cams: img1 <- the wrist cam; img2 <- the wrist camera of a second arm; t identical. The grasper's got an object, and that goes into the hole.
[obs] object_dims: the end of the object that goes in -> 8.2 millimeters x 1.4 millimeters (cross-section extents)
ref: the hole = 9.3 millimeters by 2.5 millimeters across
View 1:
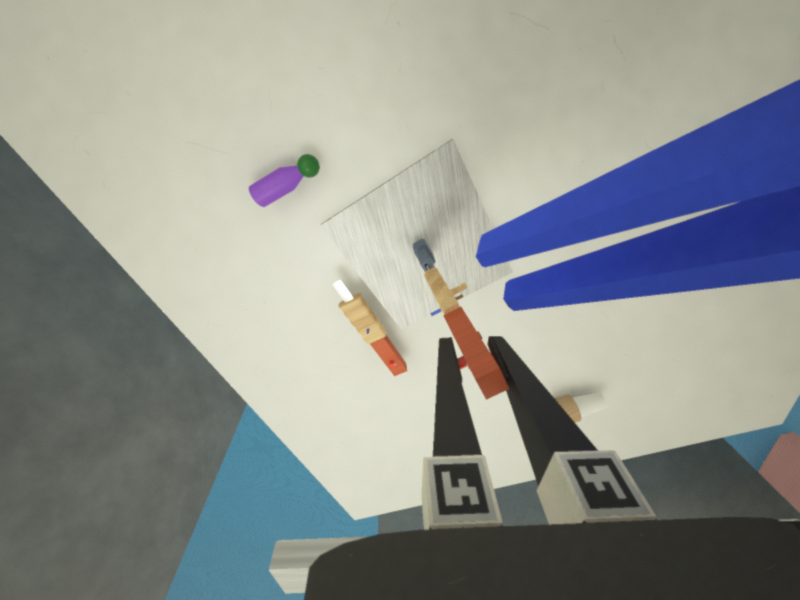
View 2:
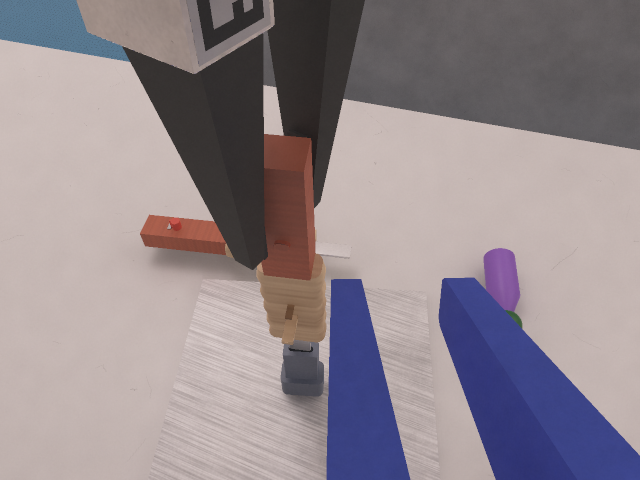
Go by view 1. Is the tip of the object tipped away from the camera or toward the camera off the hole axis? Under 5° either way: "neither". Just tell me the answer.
neither

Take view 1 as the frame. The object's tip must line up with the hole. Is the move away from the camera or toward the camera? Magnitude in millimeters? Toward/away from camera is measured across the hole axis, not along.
0 mm

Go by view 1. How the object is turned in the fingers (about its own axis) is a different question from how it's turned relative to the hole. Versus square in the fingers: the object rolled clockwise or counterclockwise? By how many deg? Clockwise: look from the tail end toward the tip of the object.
counterclockwise, 26.1°
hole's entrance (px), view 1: (428, 269)
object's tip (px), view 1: (428, 269)
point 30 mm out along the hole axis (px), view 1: (436, 293)
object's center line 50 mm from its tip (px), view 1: (451, 309)
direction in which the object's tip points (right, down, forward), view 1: [-0.15, -0.49, 0.86]
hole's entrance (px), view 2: (300, 348)
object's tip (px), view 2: (300, 348)
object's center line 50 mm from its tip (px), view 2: (292, 280)
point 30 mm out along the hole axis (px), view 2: (297, 304)
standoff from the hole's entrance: 0 mm
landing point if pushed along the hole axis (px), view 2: (300, 348)
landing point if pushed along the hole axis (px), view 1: (428, 269)
